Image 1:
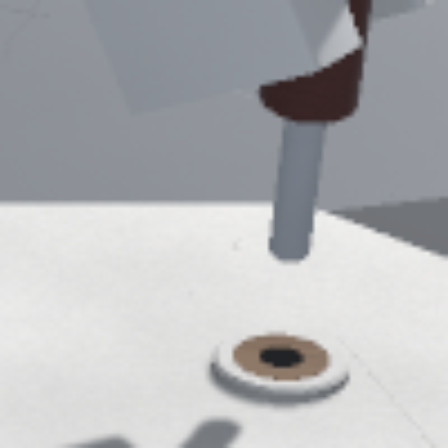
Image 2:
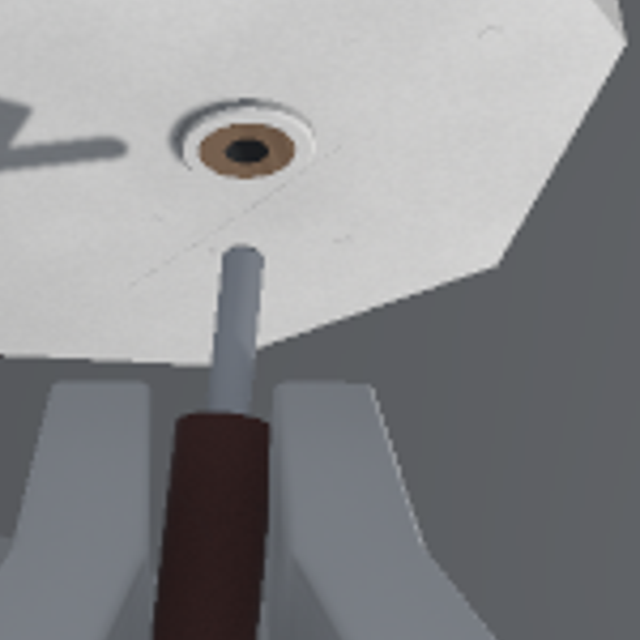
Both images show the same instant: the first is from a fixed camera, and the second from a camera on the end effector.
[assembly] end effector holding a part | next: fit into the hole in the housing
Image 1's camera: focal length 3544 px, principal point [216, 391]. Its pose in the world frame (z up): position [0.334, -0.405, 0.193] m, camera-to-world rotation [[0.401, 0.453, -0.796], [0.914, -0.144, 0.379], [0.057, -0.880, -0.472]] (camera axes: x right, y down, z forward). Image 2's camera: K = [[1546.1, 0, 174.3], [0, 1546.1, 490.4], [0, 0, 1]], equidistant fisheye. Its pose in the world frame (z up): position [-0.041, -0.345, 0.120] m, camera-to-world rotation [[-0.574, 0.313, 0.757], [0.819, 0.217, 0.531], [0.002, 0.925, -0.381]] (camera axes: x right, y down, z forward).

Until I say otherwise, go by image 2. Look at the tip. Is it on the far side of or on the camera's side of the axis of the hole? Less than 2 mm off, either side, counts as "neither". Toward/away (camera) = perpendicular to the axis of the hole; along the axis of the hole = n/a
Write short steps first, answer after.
Image 2: tip at [244, 251], hole at [247, 151]
Image 1: tip at [288, 254], hole at [281, 357]
Let g be the gap along the axis, d the offset away from image 2's camera, and s the offset to the right in image 2
s ≈ -0.6 mm
In image 2 it looks 9.6 mm out along the axis: 0.82 g + 0.57 d = 9.6
In image 1 it looks 0.0 mm across the axis (right is positive): 0.9 d + 0.43 s = 0.0
Solving: g = 11.5 mm, d = 0.3 mm
So: neither
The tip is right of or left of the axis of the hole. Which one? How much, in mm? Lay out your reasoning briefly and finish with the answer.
Tip at [244, 251], hole at [247, 151]
Gap along the axis ≈ 11.5 mm
Pushed straight in, it lands at [241, 152]
Its miss has a component of 5.9 px left
Scale that way ≈ 10.09 px/mm
Offset = 5.9 / 10.09 = 0.6 mm
So: 0.6 mm left
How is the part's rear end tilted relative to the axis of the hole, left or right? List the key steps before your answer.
Tip at [244, 251]
30 mm back along its center line: [213, 555]
If it were straight, that would be at [251, 546]
The difference has a component of 39.0 px left
At about 11.32 px/mm, that's 39.0 / 11.32 = 3.4 mm
Its rear end leans asin(3.4 / 30) = 7° that way, so its tip points right
So: left
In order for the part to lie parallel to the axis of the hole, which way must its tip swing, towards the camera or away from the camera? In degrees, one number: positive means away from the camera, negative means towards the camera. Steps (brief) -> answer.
If it were straight, the part would be seen about 59° from end-on
It's seen about 65° from end-on
Its rear end leans 65 - 59 = 6° away from the camera, so its tip points towards the camera
So: 6
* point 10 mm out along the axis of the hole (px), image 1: [288, 266]
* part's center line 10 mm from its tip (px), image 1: [299, 168]
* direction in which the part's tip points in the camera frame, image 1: [-0.09, 0.80, 0.60]
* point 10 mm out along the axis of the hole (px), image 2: [249, 236]
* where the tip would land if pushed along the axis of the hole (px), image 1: [280, 360]
